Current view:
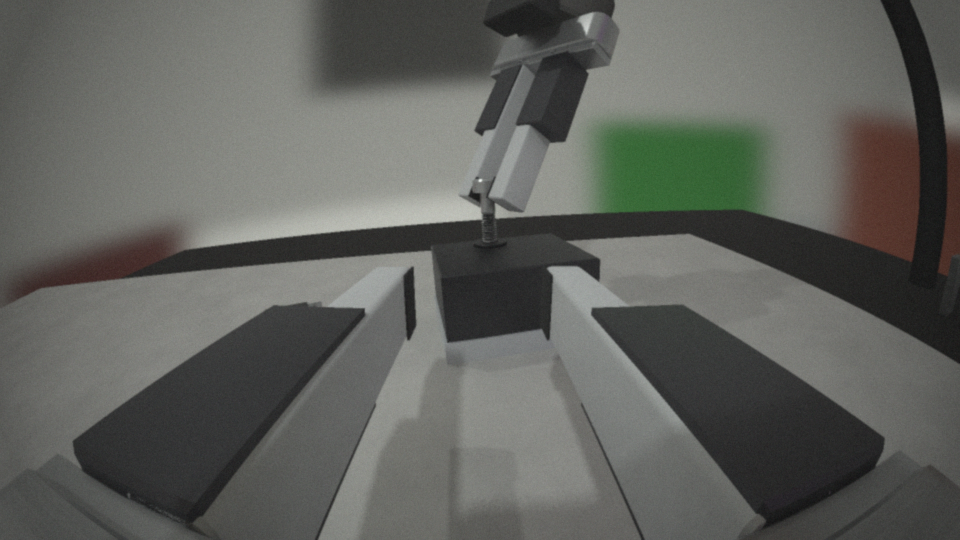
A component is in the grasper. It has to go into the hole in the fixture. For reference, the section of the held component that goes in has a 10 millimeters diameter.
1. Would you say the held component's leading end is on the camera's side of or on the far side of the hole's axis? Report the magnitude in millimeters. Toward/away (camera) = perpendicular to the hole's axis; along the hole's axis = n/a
Unclear from this view: probably between 3.0 mm to the camera's side and 10.0 mm to the far side. A closer look or another angle would help.
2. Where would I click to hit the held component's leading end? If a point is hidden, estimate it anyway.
(489, 241)
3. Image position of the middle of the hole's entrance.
(489, 241)
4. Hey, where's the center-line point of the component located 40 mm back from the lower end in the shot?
(486, 182)
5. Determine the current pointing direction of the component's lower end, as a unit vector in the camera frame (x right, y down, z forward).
[0.06, 0.96, 0.28]
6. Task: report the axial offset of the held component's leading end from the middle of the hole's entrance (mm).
0.2 mm
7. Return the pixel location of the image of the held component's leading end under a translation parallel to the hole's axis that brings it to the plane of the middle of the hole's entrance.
(490, 241)
